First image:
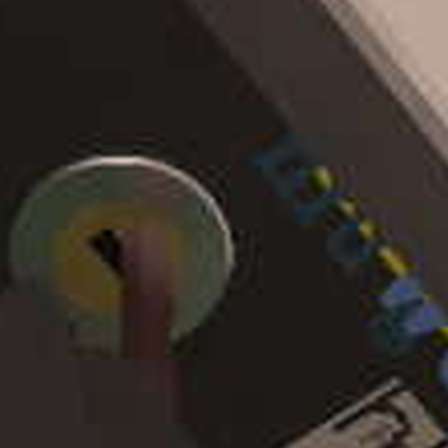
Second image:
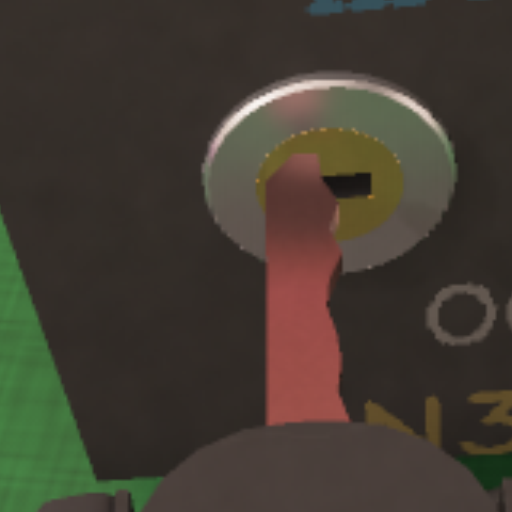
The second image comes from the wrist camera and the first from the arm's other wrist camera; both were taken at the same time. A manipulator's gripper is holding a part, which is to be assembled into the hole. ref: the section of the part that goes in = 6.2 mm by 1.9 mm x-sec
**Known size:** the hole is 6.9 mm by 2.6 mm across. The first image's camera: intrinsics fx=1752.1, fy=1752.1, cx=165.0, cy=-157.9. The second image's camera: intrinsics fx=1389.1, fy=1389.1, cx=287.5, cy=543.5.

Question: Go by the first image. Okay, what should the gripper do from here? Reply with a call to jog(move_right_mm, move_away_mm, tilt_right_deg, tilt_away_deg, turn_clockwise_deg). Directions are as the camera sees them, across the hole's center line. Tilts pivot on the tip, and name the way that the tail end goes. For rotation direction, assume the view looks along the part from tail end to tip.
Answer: jog(-2.9, 4.3, 0, 0, -4)
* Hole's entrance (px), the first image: (119, 259)
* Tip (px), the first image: (151, 232)
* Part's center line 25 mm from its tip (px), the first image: (152, 398)
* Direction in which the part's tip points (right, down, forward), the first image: [-0.01, -0.30, 0.95]
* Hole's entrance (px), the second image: (329, 187)
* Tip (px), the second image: (305, 163)
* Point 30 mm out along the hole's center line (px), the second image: (342, 480)
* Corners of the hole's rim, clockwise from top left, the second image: (286, 178), (370, 171), (372, 195), (289, 202)
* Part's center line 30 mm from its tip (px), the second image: (315, 469)
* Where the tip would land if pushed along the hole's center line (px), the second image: (304, 141)
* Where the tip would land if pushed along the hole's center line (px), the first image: (151, 218)

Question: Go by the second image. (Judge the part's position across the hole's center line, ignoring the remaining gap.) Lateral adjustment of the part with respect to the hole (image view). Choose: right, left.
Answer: Right

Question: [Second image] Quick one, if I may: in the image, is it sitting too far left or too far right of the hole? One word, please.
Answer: left
